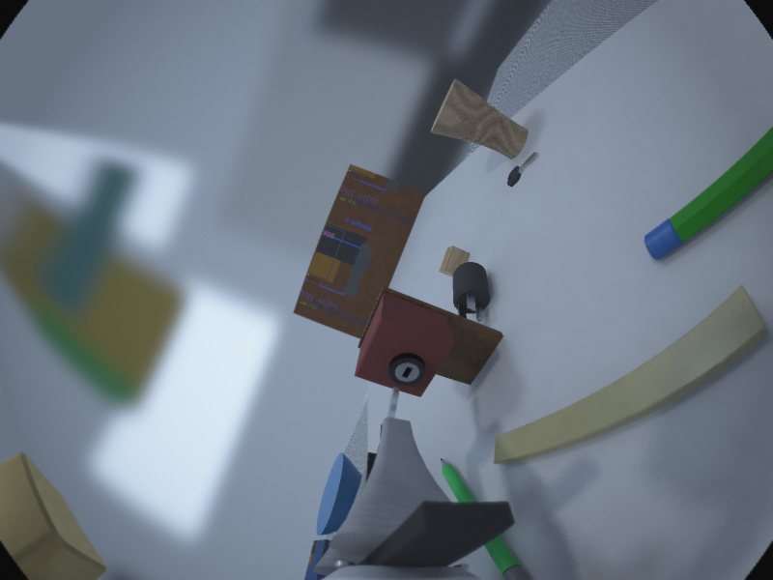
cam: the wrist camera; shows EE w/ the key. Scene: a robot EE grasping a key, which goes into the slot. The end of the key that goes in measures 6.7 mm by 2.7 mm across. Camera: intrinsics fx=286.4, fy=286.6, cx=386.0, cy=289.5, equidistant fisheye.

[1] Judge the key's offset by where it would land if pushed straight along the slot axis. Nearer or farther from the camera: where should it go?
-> nearer
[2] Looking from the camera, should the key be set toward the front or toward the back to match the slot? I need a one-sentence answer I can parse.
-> It should be set toward the front.
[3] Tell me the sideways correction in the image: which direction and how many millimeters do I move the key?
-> Right, 5.8 mm
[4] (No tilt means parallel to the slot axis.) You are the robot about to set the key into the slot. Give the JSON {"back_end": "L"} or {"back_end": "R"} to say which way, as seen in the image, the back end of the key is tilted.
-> {"back_end": "L"}
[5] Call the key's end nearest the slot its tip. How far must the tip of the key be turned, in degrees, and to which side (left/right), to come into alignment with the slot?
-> 5 degrees, left
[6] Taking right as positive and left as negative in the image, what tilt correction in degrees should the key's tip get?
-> -5°
